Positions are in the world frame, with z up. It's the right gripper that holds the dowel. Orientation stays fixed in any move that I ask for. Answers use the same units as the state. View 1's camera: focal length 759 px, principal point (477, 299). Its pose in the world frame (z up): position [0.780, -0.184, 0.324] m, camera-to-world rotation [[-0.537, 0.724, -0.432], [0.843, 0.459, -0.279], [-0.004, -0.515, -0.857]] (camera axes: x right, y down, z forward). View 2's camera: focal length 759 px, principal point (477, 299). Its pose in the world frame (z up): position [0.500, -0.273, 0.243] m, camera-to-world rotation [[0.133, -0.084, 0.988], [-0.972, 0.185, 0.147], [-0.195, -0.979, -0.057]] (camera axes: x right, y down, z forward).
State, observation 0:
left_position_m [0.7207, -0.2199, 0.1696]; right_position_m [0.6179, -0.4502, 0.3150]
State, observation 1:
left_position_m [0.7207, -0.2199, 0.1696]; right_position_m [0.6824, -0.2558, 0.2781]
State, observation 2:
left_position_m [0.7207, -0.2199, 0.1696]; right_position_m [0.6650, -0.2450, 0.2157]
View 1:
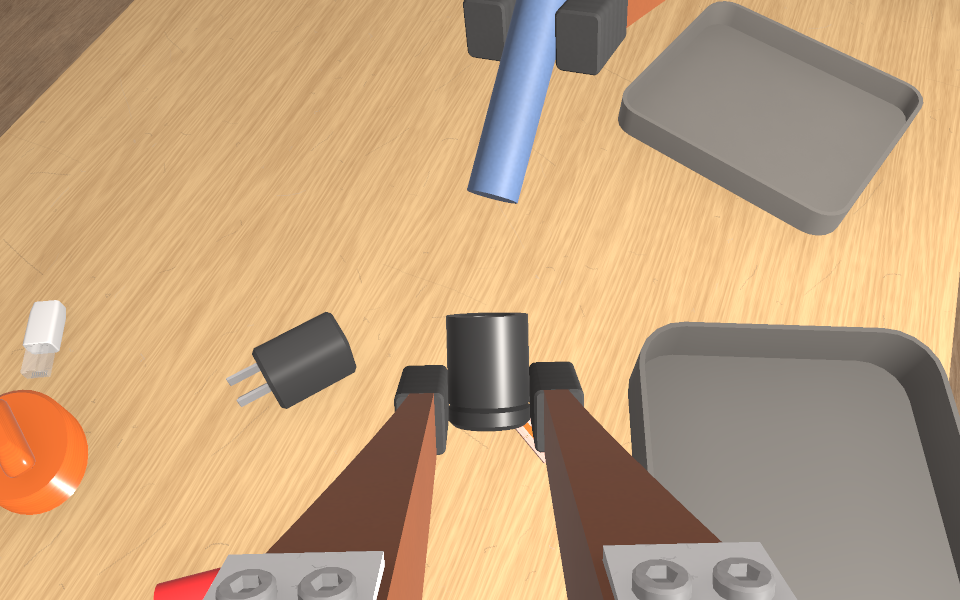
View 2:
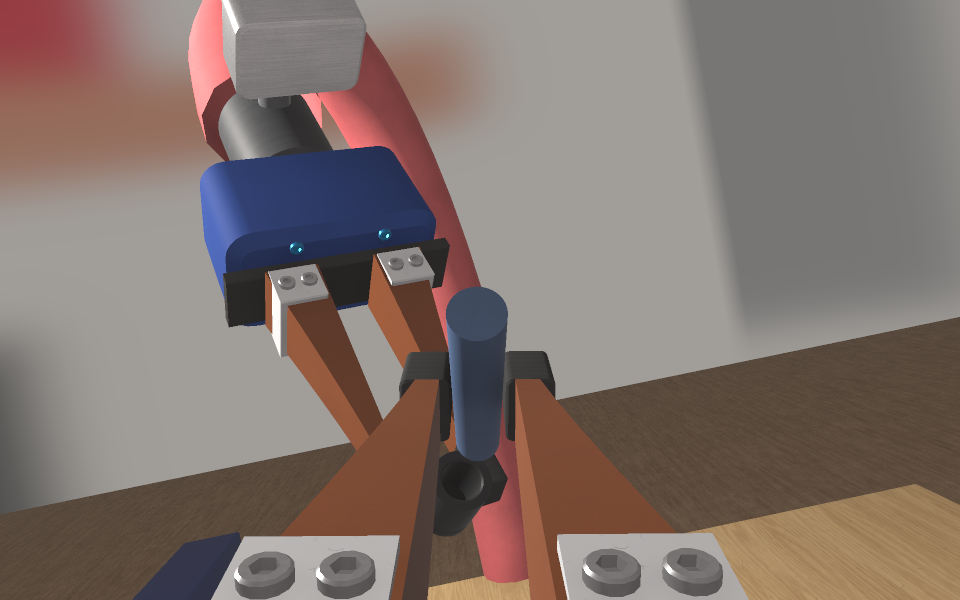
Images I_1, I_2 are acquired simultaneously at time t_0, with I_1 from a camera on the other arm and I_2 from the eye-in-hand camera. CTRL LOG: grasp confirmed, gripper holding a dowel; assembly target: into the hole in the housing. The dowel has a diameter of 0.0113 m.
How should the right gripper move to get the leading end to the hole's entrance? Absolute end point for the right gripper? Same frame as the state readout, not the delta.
[0.6830, -0.2349, 0.2006]
